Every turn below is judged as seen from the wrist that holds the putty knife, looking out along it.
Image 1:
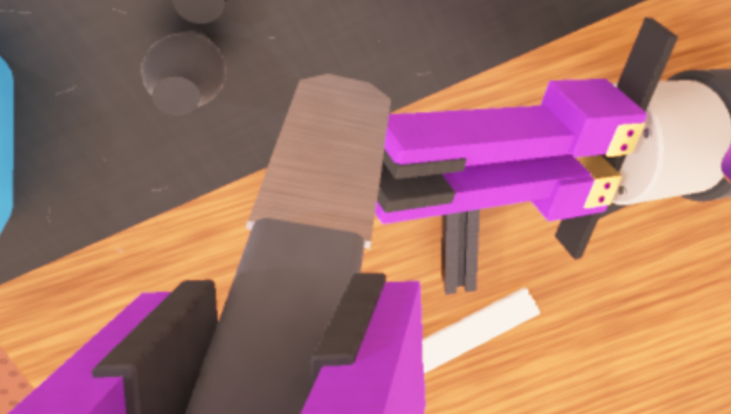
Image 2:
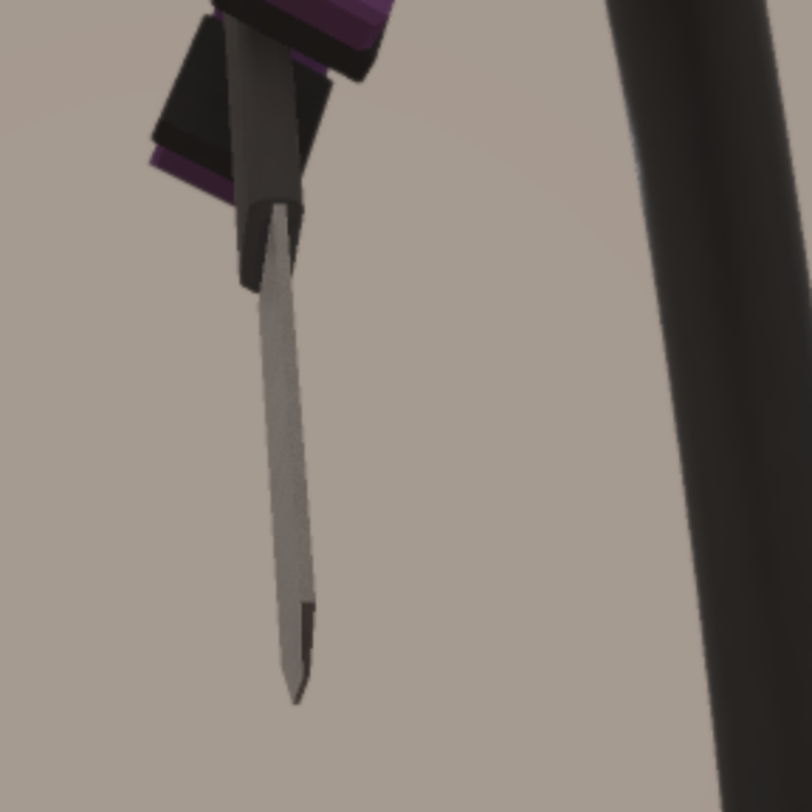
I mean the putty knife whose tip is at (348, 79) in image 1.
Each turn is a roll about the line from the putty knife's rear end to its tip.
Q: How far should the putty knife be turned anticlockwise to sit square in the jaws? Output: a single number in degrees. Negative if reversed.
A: 18
